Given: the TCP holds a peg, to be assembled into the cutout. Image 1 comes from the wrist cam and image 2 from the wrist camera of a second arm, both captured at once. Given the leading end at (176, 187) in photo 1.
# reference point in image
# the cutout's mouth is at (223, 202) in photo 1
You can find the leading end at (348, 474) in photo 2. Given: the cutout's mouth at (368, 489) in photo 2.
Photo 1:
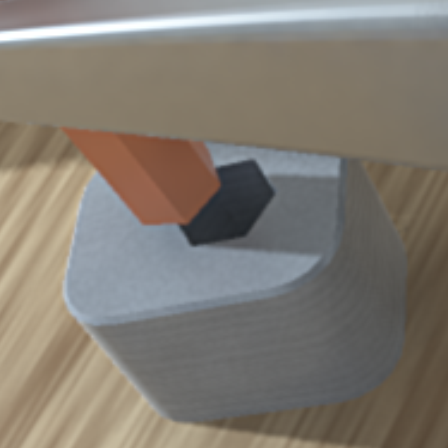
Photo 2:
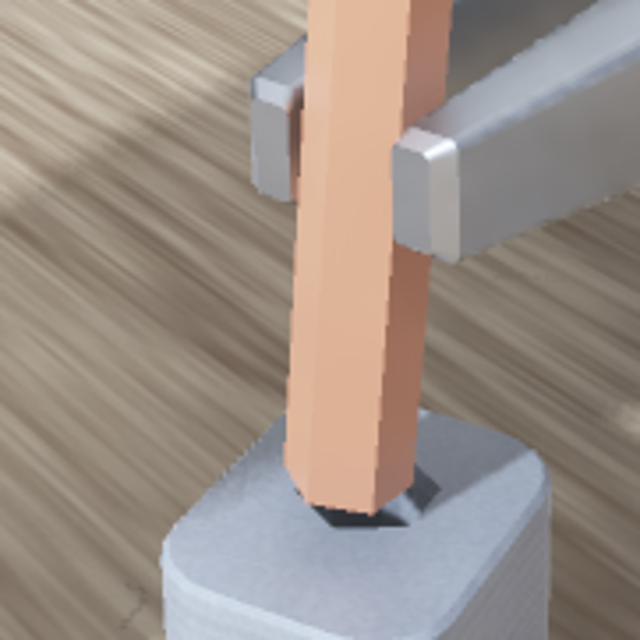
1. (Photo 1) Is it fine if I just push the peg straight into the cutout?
No. Tilt the peg's top 2° right and 4° away from the camera, pivoting on its leading end. Turn it 11° counterclockwise, as seen from its top. Move the peg 3.6 mm right and 2.0 mm towards the camera. Then push it straight in.

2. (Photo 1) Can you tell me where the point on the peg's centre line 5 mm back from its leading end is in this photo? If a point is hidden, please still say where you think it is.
(156, 162)

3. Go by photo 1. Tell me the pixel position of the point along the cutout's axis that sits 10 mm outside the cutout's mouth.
(186, 146)

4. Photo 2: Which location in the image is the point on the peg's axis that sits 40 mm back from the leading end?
(374, 81)

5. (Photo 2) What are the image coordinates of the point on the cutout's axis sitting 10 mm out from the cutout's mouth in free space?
(366, 396)

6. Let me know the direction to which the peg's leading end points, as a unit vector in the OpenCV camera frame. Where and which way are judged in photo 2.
[-0.01, 0.91, 0.41]

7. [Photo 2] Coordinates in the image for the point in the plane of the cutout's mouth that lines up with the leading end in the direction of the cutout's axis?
(348, 512)

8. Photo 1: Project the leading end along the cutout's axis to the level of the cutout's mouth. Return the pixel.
(191, 209)

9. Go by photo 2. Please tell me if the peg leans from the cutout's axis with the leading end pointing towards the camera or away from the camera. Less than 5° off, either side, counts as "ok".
ok

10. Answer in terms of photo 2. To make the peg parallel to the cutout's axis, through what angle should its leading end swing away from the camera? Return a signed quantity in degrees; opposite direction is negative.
-2

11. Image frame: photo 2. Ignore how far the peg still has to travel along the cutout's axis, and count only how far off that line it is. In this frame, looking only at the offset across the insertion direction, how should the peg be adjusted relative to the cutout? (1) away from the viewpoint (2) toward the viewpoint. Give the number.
1
